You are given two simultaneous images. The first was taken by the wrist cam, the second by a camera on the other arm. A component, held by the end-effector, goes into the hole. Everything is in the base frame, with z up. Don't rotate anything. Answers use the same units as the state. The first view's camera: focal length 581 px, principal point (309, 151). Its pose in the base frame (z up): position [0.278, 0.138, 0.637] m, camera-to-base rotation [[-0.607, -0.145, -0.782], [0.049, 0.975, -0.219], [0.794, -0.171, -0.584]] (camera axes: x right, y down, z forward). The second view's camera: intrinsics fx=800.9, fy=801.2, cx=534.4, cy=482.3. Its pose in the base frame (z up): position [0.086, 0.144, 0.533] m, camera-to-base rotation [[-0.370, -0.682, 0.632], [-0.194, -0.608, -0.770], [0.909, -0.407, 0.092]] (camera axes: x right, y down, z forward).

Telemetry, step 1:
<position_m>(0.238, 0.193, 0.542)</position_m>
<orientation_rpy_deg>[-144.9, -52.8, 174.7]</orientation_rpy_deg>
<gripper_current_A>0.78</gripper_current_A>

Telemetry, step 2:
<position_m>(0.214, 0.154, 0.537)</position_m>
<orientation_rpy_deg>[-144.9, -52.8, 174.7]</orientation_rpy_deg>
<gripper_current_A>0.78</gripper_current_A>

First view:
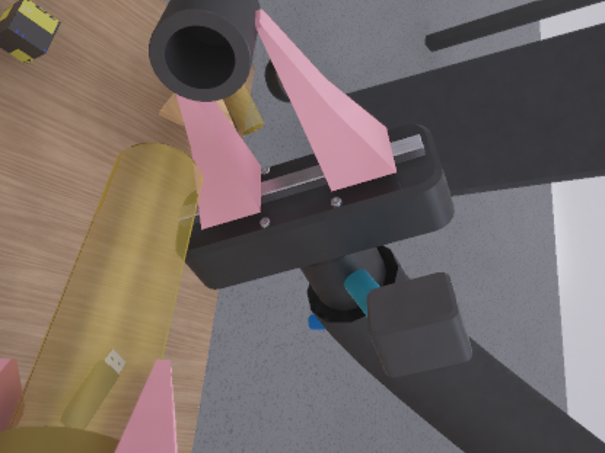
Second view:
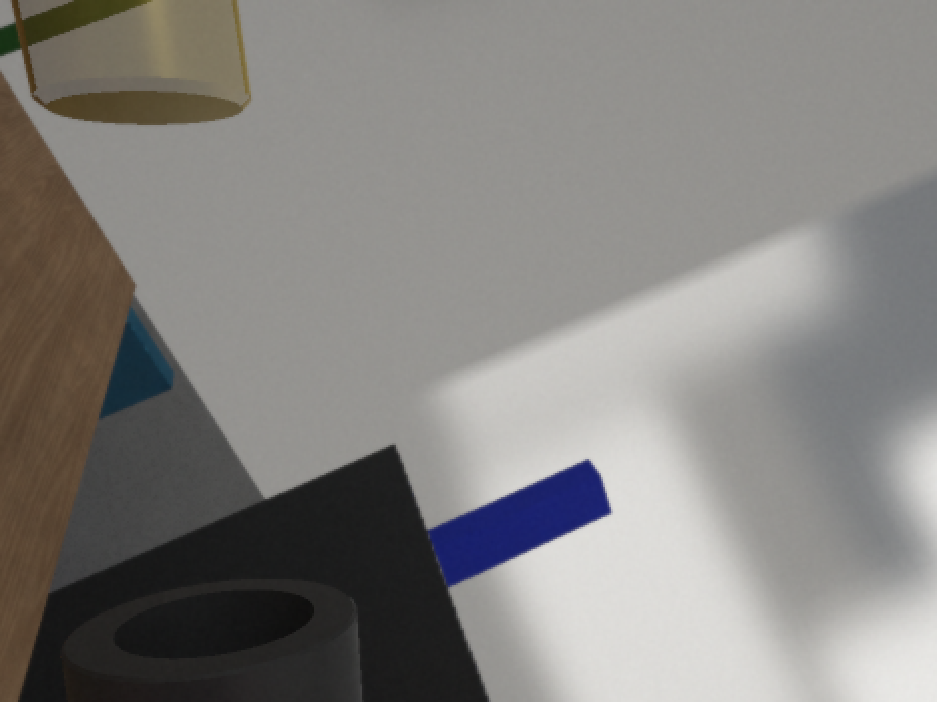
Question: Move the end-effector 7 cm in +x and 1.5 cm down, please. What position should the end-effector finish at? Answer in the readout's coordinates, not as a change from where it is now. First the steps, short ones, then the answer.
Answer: Now at (0.214, 0.154, 0.537)
Move by (0.070, 0.000, -0.015)
x: 0.214 + 0.070 = 0.284
y: 0.154 + 0.000 = 0.154
z: 0.537 - 0.015 = 0.522
=> (0.284, 0.154, 0.522)
